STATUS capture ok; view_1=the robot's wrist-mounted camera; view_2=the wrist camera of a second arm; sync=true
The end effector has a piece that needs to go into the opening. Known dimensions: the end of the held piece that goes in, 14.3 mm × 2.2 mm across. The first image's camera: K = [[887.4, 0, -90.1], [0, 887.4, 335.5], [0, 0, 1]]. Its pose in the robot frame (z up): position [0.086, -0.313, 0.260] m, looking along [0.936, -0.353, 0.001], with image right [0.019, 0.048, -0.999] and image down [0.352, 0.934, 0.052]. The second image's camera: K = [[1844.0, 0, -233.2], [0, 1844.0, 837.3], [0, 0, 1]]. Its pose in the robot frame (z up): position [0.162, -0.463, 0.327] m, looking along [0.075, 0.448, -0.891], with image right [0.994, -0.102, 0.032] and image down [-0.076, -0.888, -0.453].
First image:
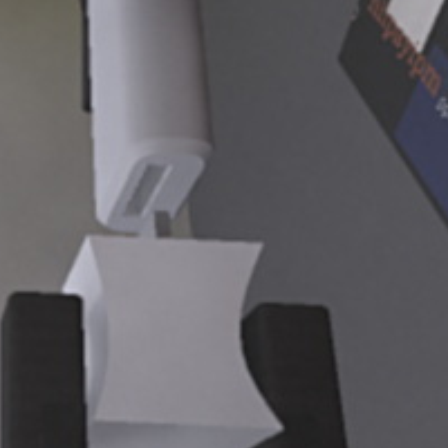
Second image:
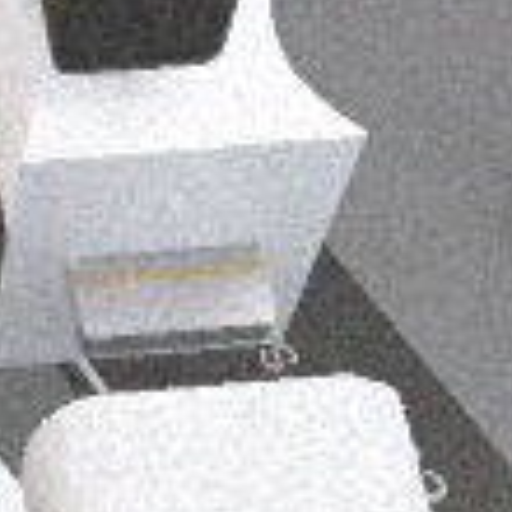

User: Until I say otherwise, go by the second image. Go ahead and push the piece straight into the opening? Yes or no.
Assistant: Yes. It's lined up and straight, so slide it straight in.
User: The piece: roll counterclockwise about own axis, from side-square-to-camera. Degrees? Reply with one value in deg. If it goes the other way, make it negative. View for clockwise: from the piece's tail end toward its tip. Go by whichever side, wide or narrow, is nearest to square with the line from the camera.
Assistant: 18.8
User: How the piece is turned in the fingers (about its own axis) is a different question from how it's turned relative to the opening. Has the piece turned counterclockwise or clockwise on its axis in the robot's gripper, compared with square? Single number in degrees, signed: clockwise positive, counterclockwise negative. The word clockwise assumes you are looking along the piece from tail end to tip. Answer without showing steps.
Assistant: 0.0
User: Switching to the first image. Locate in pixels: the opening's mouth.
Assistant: (145, 192)
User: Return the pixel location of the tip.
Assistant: (147, 232)
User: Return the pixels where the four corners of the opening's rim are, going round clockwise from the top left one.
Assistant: (149, 166), (169, 167), (141, 216), (124, 215)
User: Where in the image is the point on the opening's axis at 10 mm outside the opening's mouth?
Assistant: (148, 252)
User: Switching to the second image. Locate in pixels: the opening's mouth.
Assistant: (195, 417)
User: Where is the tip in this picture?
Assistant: (178, 339)
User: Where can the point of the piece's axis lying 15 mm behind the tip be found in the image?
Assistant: (142, 177)
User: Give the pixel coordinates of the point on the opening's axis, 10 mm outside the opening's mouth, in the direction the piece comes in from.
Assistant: (170, 303)
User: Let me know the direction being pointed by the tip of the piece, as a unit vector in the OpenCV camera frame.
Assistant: [0.10, 0.93, -0.37]
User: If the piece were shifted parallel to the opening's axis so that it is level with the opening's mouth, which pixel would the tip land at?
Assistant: (195, 417)
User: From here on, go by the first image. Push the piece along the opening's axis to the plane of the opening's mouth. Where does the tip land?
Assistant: (145, 192)
